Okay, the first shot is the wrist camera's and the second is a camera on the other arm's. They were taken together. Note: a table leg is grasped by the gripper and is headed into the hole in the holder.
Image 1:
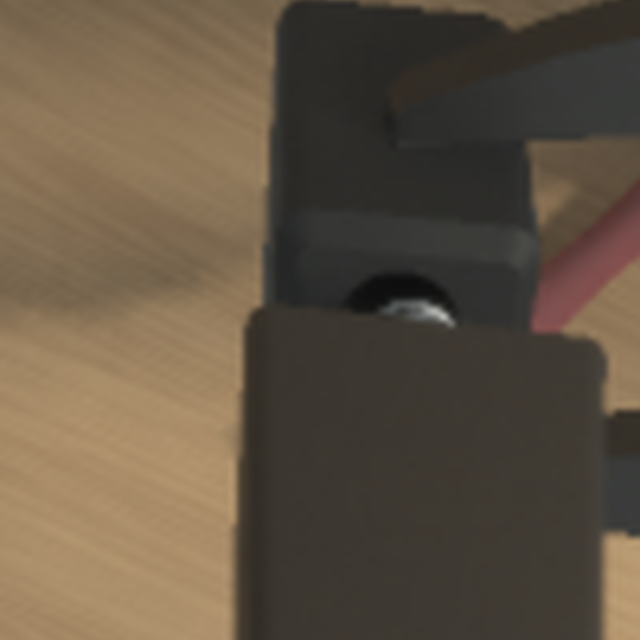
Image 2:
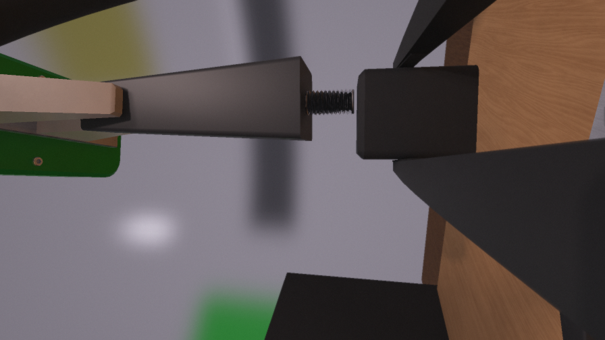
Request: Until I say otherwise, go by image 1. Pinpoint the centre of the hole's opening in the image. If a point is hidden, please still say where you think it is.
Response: (397, 329)
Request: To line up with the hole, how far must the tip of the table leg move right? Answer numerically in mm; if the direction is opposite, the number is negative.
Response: -1.0
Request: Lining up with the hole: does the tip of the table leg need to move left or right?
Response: Left
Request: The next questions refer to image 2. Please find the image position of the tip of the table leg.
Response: (354, 101)
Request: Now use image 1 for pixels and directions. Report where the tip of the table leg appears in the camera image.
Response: (409, 347)
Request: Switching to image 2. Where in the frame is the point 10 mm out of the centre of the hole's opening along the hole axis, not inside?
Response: (332, 100)
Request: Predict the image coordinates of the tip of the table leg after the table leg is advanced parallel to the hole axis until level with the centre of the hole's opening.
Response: (357, 101)
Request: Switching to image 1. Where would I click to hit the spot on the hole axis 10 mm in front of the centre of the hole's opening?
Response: (401, 396)
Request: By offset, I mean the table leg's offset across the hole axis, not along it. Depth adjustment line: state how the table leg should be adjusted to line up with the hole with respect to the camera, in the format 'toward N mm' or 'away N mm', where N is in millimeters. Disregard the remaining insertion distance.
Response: toward 1.0 mm
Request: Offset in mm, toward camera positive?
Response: -1.0 mm
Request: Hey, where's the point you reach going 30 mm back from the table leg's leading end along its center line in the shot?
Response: (409, 562)
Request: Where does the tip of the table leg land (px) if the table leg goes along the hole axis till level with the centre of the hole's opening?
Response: (409, 339)
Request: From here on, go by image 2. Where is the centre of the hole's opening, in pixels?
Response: (357, 99)
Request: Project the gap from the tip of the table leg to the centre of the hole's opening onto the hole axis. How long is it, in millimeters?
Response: 1.3 mm
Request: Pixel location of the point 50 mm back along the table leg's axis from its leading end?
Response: (233, 105)
